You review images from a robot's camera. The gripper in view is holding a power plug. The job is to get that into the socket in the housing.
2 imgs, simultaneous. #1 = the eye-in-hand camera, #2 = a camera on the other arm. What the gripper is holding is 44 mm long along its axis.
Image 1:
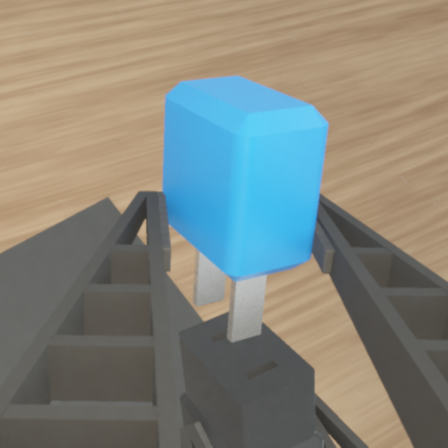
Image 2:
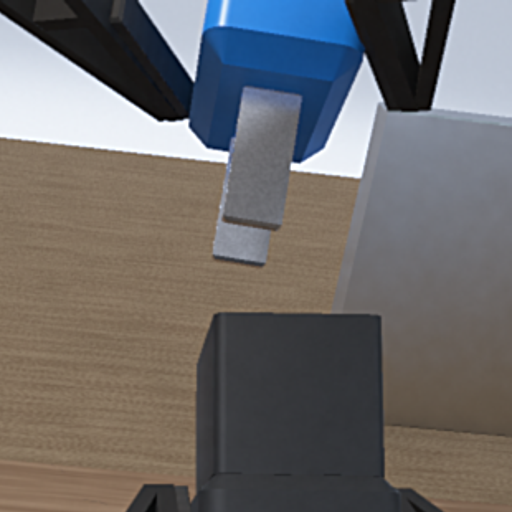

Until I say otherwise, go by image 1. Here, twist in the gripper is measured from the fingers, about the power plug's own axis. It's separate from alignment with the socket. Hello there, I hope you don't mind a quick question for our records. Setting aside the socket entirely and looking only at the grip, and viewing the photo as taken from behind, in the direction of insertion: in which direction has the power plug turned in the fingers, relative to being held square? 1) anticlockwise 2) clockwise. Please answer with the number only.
1

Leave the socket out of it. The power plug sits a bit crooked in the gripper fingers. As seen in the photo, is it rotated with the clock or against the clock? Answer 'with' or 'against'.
against

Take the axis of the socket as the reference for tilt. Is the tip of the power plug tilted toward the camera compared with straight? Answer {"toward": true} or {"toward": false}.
{"toward": true}

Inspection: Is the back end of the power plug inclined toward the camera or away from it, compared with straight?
The back end is inclined 4° away from the camera.

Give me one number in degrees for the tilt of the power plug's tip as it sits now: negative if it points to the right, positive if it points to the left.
+8°

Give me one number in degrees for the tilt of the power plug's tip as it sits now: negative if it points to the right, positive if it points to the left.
+8°

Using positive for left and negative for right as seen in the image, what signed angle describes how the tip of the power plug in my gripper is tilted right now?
8°

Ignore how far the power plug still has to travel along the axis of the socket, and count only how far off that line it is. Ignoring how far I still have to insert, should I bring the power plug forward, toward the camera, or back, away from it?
I should bring it back.

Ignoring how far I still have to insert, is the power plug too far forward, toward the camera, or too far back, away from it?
It's too far forward.

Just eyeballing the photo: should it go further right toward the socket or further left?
It should go further right.

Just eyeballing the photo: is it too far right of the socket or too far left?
It's too far left.
